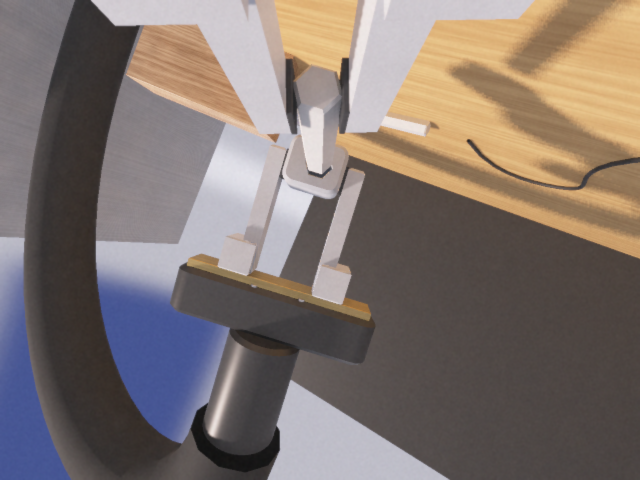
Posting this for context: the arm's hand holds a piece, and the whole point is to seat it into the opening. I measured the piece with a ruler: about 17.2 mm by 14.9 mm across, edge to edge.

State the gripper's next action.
It's lined up and straight, so slide it straight in.
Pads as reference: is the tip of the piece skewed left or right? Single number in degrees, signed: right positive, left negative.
0
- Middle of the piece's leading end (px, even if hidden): [318, 161]
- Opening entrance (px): [318, 164]
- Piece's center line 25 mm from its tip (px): [318, 149]
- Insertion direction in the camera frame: [0.00, 0.02, 1.00]
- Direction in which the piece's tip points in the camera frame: [0.00, 0.02, 1.00]
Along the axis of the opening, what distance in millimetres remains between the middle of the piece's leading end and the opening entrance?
Can't tell exactly when looking along the axis: about 6 to 29 mm. A look from the side would help.
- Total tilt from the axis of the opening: 0°
